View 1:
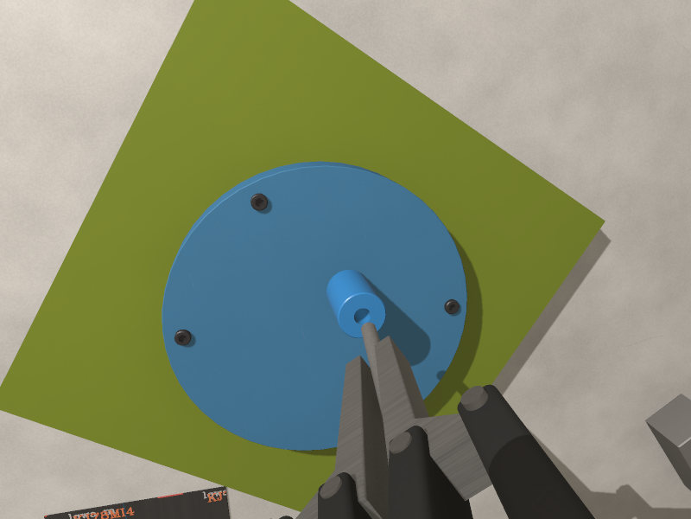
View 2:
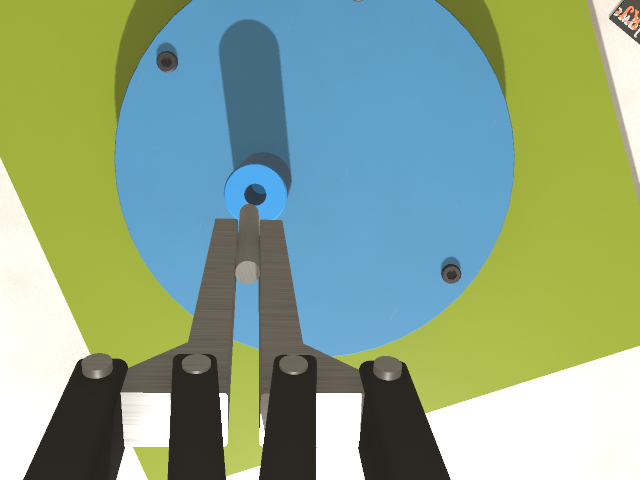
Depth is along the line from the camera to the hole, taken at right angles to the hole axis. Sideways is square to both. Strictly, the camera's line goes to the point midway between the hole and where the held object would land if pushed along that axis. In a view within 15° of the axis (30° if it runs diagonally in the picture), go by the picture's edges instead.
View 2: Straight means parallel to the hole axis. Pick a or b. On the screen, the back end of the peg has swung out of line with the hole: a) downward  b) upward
a
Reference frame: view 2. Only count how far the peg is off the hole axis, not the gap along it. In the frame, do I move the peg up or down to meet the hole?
up
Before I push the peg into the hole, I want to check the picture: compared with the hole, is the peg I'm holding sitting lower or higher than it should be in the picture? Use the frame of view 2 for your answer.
lower
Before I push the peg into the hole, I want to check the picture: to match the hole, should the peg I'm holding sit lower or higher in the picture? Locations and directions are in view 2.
higher
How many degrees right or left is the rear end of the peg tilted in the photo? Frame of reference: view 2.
6° right.
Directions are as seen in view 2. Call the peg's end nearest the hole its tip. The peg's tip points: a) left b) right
a
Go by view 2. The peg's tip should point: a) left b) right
b
